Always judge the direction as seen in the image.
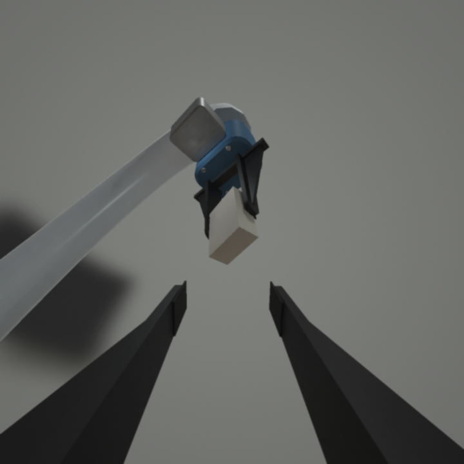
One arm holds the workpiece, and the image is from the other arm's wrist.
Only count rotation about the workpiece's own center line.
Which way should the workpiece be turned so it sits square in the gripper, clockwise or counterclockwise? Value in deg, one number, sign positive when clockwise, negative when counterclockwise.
11
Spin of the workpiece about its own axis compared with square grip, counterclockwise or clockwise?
counterclockwise
